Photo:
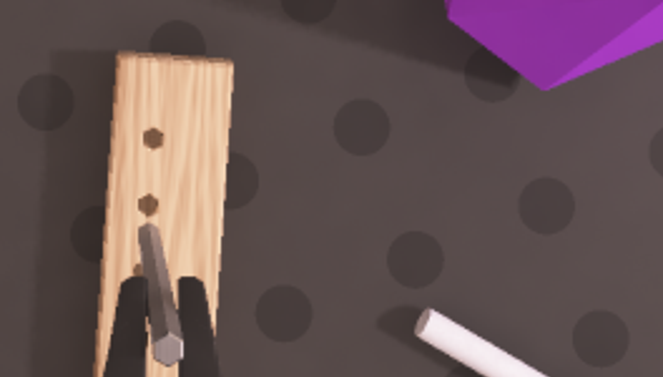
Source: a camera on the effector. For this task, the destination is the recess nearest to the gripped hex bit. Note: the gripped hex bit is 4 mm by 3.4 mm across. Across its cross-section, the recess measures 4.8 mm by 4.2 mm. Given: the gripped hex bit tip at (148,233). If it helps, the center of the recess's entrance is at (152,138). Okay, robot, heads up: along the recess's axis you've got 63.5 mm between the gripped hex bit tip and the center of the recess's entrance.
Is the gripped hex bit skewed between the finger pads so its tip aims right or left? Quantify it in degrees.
2 degrees left
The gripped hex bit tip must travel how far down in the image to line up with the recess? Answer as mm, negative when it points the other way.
-4
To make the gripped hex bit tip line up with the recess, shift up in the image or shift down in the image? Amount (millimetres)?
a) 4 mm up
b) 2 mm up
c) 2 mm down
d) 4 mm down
a
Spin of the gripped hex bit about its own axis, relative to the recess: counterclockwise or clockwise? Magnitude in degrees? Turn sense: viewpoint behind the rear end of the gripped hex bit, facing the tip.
Unclear from this view: somewhere between 14 degrees clockwise and 18 degrees counterclockwise. I'd look again from closer, or from another side.
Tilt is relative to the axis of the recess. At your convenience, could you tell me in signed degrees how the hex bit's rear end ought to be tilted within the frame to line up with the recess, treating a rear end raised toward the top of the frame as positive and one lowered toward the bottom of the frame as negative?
-4°
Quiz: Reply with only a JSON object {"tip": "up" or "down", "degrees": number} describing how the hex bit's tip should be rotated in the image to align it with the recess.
{"tip": "up", "degrees": 4}
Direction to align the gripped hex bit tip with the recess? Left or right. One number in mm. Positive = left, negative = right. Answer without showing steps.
-1
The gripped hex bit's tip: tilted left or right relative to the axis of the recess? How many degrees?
2 degrees left
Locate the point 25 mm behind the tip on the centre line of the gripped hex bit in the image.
(153,263)
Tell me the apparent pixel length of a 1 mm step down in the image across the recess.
4.7
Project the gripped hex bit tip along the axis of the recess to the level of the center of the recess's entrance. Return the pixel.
(149,159)
